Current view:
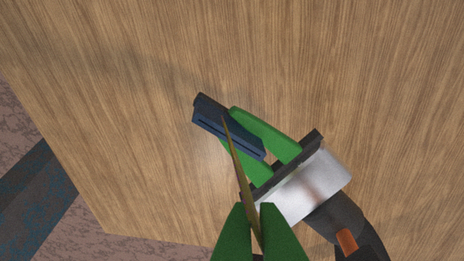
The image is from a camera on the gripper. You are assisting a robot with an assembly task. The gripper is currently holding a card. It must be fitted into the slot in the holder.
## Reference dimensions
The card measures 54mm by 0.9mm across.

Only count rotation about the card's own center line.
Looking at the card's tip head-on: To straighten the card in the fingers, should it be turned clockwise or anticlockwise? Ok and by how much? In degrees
18° anticlockwise
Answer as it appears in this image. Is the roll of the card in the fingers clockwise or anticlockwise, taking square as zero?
anticlockwise
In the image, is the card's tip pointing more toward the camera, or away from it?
away
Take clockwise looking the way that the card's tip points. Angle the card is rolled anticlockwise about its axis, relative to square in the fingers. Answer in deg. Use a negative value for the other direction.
+18
